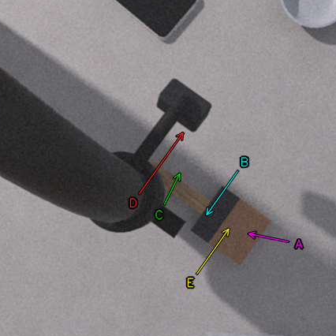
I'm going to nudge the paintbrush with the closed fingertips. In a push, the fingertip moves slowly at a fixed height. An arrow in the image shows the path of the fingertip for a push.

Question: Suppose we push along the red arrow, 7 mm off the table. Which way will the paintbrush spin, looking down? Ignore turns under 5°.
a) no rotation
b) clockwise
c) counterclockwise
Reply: b
